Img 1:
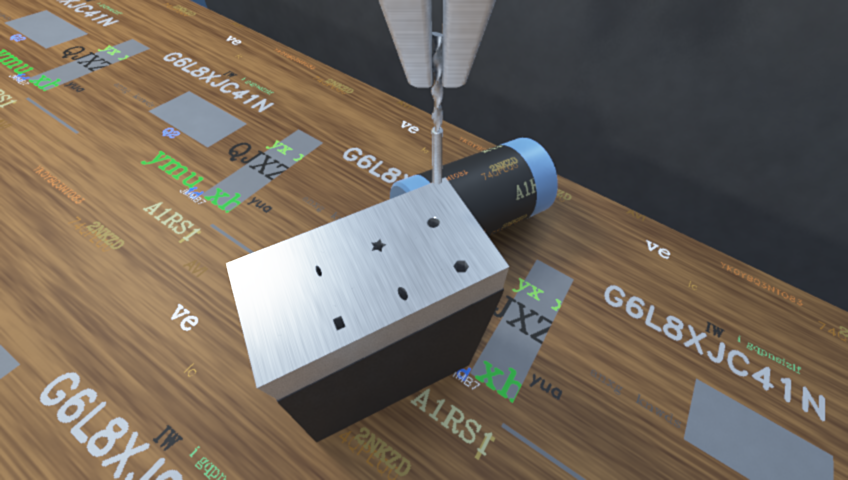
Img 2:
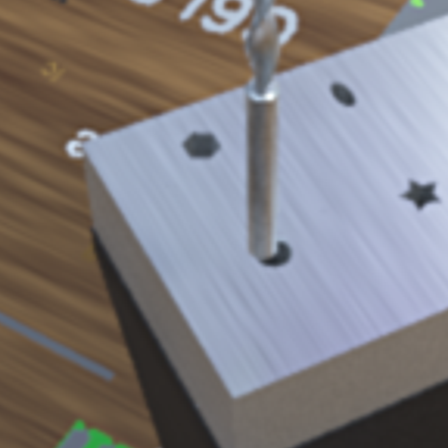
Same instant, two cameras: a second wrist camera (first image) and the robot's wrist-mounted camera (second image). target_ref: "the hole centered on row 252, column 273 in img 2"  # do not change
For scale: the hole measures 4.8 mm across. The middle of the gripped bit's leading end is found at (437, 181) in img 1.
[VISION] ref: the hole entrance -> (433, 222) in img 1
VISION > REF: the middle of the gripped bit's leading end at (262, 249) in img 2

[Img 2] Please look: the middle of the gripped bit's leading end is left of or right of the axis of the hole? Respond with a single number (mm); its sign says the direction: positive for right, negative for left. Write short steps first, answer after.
Leading end at (262, 249), hole at (273, 252)
Gap along the axis ≈ 12.1 mm
Pushed straight in, it lands at (261, 312)
Its miss has a component of 11.1 px left
Scale that way ≈ 7.66 px/mm
Offset = 11.1 / 7.66 = 1.4 mm
Answer: -1.4

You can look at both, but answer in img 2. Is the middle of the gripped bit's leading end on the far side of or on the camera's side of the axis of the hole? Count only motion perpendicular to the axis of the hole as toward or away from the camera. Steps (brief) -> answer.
Img 2: leading end at (262, 249), hole at (273, 252)
Img 1: leading end at (437, 181), hole at (433, 222)
Let g be the gap along the axis, d the offset away from img 2's camera, and s the offset to the right in img 2
s ≈ -1.4 mm
In img 2 it looks 0.2 mm out along the axis: 0.65 g + 0.76 d + 0.01 s = 0.2
In img 1 it looks 15.2 mm out along the axis: 0.59 g - 0.81 d + 0.04 s = 15.2
Solving: g = 12.1 mm, d = -10.0 mm
Answer: camera's side

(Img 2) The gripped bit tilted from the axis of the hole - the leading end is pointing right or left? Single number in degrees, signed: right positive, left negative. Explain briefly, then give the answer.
Leading end at (262, 249)
30 mm back along its center line: (262, 45)
If it were straight, that would be at (265, 47)
The difference has a component of 3.5 px left
At about 10.14 px/mm, that's 3.5 / 10.14 = 0.3 mm
Its tail end leans asin(0.3 / 30) = 1° that way, so its leading end points right
Answer: 1
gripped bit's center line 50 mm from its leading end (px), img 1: (437, 55)
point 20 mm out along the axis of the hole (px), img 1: (432, 188)
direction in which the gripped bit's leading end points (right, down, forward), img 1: [0.00, 0.55, 0.84]
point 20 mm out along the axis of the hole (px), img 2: (276, 140)
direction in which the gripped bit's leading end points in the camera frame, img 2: [0.00, 0.55, 0.84]
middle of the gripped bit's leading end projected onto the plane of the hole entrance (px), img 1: (437, 202)

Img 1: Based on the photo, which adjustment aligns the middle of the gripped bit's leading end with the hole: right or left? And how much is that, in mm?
left, 1.9 mm
